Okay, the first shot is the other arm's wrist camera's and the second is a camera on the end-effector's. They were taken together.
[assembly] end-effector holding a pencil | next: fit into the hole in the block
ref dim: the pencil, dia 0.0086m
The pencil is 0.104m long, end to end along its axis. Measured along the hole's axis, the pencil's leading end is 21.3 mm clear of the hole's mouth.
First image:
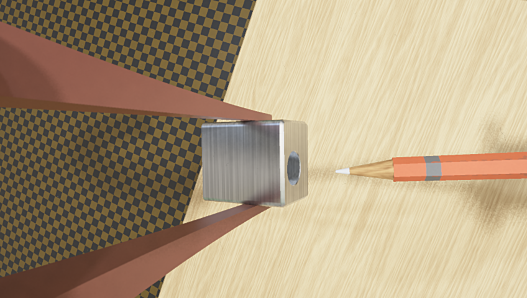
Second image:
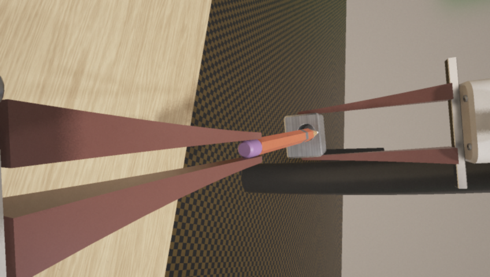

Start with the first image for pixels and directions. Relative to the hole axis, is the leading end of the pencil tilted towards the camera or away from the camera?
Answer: Towards

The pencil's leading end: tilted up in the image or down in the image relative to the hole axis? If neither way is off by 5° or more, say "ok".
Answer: ok

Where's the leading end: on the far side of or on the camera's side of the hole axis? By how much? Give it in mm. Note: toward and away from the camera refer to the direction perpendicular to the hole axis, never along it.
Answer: Camera's side, 11.5 mm

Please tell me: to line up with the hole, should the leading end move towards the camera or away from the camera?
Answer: Away

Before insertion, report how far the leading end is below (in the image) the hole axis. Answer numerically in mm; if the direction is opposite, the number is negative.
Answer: 0.8

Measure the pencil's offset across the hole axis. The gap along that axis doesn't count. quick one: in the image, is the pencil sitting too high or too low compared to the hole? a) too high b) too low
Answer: b
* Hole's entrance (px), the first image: (294, 168)
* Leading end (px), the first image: (335, 171)
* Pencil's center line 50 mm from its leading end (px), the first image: (489, 166)
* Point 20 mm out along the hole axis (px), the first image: (340, 169)
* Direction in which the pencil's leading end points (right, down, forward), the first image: [-0.97, 0.05, 0.26]
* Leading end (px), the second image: (317, 132)
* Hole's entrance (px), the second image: (306, 132)
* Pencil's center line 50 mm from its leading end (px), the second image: (290, 138)
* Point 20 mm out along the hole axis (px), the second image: (302, 133)
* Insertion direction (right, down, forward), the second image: [0.32, -0.03, 0.95]
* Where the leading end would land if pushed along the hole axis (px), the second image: (320, 131)
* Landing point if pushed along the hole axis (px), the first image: (282, 169)

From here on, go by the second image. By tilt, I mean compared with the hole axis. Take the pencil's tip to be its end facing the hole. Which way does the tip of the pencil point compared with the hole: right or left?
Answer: Right

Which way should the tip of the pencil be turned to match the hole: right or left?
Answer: Left
